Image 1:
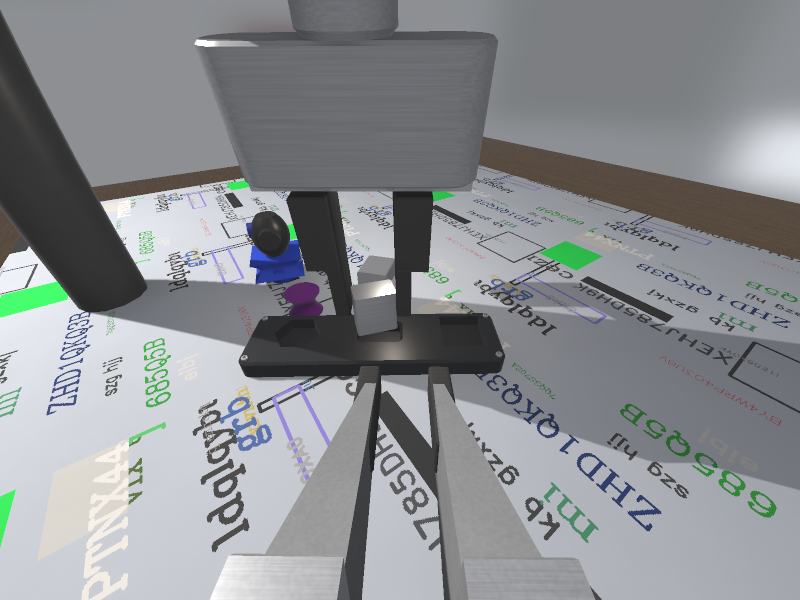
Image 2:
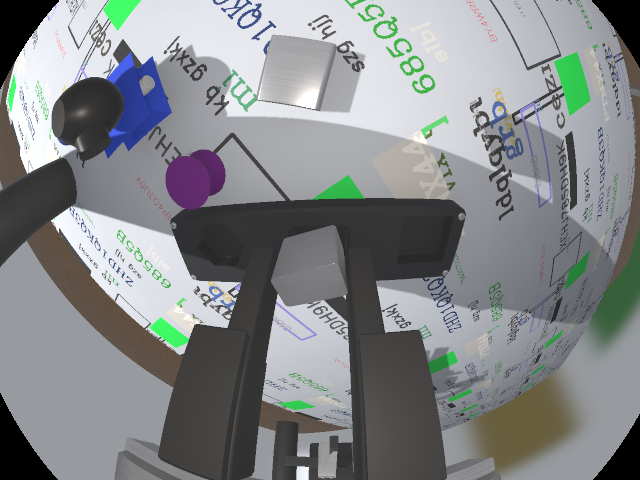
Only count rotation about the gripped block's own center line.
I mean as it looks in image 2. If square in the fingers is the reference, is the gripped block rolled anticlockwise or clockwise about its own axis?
Anticlockwise
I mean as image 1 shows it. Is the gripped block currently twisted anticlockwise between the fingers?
Yes
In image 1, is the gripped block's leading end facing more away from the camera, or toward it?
Away
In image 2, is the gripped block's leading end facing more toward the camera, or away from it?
Away
